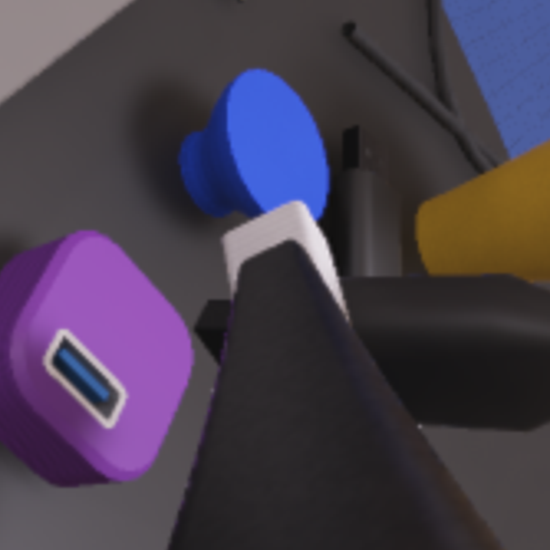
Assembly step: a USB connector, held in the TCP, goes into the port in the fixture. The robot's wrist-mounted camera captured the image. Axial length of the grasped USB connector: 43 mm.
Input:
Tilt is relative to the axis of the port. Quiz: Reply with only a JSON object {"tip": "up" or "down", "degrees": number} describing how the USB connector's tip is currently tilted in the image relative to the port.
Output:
{"tip": "up", "degrees": 11.7}

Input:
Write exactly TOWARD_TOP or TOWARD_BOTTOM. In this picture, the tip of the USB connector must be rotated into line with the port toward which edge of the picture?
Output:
TOWARD_BOTTOM
